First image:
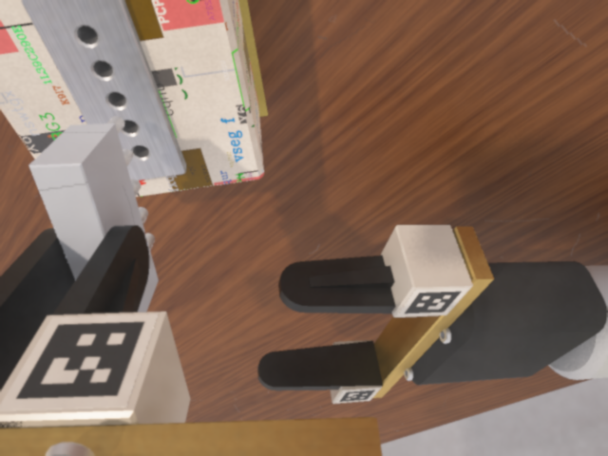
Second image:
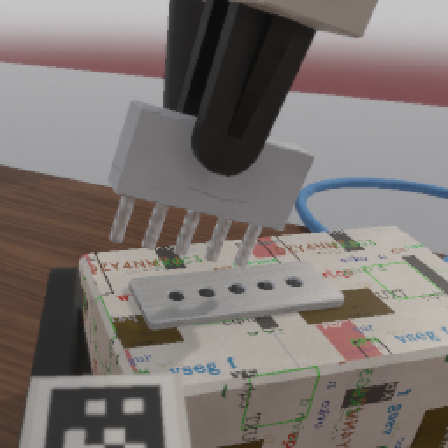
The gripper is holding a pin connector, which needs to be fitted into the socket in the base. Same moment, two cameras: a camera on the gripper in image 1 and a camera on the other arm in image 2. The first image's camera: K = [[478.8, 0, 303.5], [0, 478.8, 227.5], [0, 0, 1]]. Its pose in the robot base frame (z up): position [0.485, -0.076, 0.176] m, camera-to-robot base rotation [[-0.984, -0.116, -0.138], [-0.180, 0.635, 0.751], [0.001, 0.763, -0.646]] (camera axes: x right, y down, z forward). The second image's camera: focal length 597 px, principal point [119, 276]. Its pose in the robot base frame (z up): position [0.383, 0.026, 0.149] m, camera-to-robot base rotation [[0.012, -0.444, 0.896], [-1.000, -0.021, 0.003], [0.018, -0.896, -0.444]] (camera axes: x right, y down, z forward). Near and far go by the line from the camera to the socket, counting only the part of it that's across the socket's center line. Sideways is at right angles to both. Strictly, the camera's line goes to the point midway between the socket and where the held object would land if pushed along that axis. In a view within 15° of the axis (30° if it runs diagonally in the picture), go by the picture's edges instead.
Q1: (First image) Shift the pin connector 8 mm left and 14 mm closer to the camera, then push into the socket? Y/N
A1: No. Swing the pin connector's rear end 11° right and 12° farther from the camera, pivoting on its leading end. Twist it 4° counterclockwise, as seen from its rear end. Then make that move, and guide it straight in.
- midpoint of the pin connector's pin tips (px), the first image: [134, 184]
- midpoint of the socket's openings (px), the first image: [116, 100]
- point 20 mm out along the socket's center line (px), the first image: [102, 156]
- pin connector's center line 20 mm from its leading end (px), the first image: [107, 231]
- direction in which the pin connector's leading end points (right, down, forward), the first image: [-0.01, -0.56, 0.83]
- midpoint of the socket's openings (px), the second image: [236, 288]
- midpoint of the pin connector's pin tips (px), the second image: [179, 253]
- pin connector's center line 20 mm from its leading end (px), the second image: [208, 172]
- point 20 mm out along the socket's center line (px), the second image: [249, 216]
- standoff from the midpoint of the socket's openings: 12 mm
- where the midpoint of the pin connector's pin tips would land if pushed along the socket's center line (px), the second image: [174, 294]
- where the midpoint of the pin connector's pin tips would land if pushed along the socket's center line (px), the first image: [140, 153]

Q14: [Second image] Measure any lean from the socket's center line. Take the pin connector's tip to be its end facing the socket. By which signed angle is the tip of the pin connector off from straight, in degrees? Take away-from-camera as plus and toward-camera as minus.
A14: -11°

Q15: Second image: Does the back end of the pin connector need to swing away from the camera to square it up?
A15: No

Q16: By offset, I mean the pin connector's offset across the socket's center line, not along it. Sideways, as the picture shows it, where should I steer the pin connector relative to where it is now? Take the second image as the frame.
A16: Further right
